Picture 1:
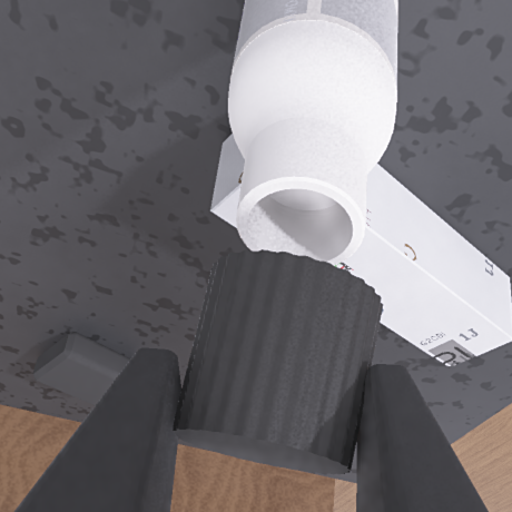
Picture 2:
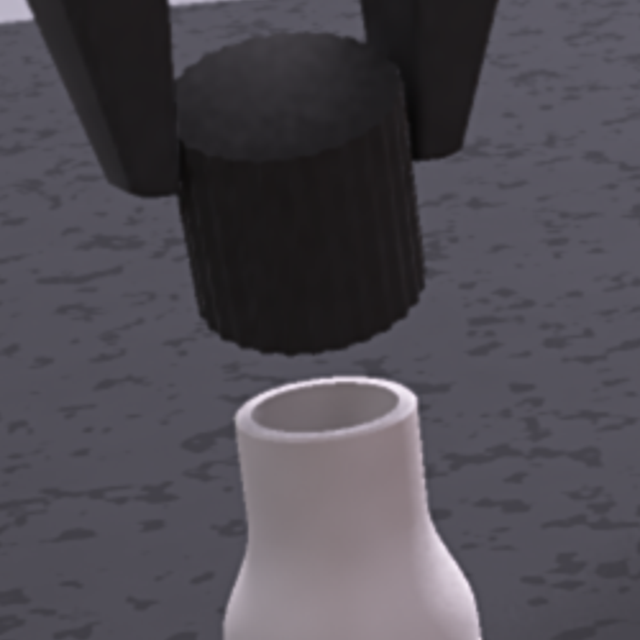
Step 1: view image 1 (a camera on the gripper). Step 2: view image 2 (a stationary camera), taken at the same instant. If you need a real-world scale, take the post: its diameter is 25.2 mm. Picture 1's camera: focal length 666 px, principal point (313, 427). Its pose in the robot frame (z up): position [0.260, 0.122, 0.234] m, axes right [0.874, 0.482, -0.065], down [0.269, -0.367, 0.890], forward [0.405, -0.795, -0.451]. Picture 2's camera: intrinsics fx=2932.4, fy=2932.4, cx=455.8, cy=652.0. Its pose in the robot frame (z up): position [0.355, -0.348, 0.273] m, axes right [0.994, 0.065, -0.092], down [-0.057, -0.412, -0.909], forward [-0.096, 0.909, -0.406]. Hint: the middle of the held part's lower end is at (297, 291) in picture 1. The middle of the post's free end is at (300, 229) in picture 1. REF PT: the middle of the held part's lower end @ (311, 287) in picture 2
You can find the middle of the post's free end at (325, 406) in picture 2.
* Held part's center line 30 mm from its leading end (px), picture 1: (261, 452)
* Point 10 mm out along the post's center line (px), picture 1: (296, 269)
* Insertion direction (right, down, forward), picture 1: [0.07, -0.89, 0.45]
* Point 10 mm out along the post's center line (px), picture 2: (317, 337)
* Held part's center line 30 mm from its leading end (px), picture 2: (281, 96)
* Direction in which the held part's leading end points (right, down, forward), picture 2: [0.10, 0.74, 0.67]
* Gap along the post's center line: 16.6 mm
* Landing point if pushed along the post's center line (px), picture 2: (324, 402)
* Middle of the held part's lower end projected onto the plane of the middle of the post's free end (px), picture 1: (303, 222)
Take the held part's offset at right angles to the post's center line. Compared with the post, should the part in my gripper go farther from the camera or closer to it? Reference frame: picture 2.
It should go closer to the camera.
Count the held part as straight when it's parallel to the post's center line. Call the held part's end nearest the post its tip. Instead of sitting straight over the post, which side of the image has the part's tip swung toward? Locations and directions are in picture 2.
Right
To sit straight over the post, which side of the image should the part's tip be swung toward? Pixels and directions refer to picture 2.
Left
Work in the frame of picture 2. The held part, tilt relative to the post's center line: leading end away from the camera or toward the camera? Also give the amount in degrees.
Away, 18 deg
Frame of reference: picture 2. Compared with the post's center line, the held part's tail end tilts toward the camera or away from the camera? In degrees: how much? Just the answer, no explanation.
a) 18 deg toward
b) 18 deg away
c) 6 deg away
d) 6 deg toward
a
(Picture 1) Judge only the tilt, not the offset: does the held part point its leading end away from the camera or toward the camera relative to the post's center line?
Toward
